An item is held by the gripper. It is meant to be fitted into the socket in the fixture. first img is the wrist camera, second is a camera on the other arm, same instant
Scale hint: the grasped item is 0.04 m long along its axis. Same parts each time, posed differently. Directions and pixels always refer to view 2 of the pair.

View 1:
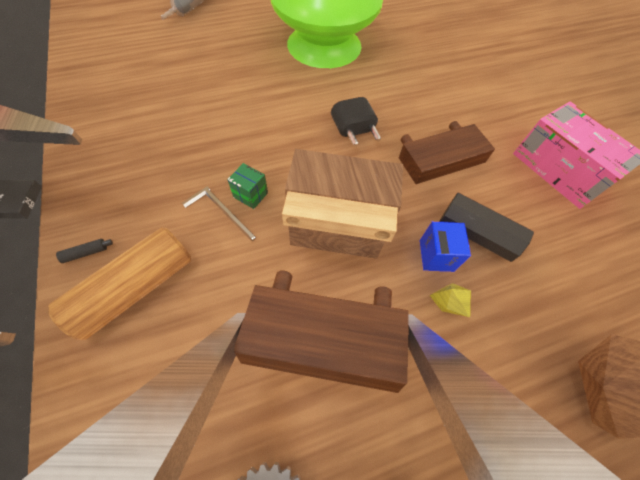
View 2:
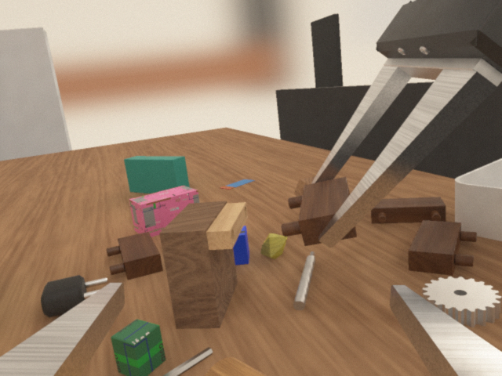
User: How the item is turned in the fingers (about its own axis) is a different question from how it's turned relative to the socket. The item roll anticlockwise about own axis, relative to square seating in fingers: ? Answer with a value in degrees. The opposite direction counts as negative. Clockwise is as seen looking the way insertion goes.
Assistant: -1.3

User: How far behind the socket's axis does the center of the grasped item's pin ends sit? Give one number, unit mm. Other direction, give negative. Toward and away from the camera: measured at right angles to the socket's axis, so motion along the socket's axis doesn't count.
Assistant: +0.8

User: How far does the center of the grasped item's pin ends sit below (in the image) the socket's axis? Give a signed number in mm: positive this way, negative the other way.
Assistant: -2.8

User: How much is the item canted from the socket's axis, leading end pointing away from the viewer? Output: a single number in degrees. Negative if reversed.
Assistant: +4.1

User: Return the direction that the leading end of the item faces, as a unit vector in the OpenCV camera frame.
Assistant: [-0.95, 0.20, 0.23]

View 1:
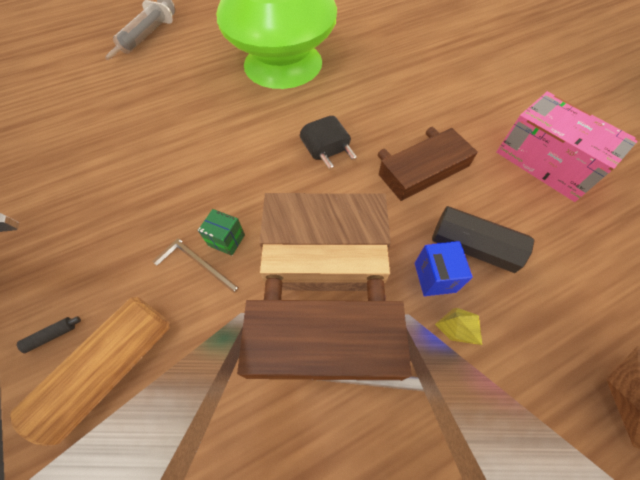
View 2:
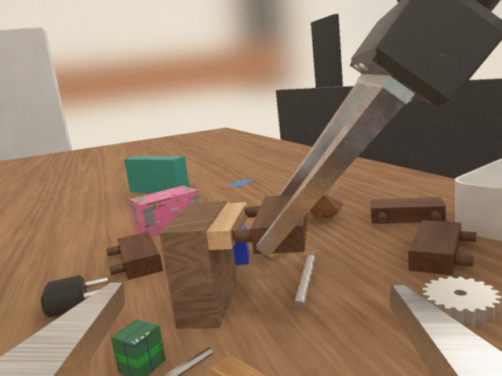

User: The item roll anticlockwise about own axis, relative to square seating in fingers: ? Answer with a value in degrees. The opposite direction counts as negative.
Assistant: 0.0

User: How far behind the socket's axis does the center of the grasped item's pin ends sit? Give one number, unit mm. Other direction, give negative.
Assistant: 0.0

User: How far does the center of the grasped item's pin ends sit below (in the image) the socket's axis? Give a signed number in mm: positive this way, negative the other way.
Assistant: +0.1

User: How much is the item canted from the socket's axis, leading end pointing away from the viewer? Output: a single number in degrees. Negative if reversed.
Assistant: +0.1

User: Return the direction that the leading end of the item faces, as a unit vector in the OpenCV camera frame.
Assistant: [-0.98, 0.07, 0.18]

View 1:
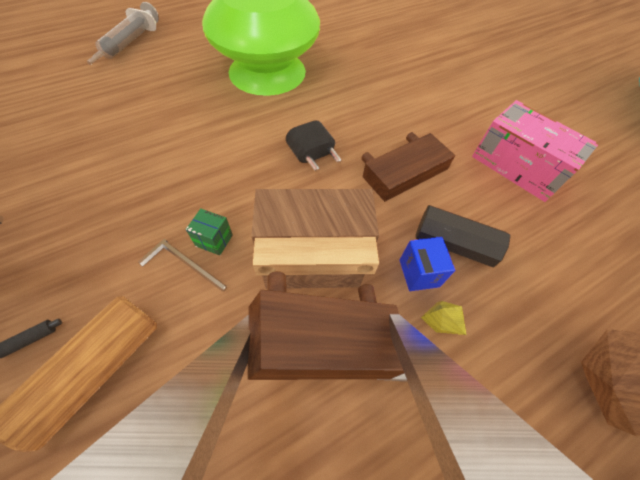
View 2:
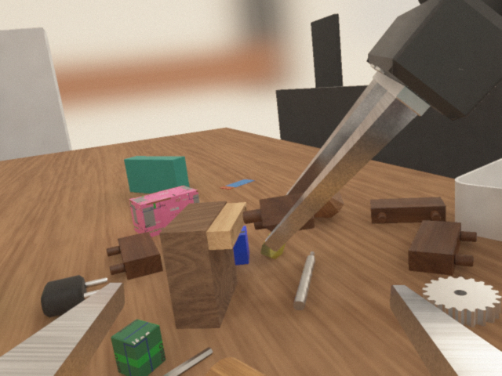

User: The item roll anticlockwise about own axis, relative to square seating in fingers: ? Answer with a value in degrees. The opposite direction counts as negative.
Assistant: -27.1

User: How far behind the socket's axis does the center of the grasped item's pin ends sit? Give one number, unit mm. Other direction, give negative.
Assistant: +3.3

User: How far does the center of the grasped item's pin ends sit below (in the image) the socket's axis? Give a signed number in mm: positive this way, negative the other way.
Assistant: -0.8

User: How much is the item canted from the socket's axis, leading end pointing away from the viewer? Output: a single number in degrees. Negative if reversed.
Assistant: -2.7

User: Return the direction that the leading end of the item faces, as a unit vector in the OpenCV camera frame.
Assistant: [-0.98, 0.16, 0.12]
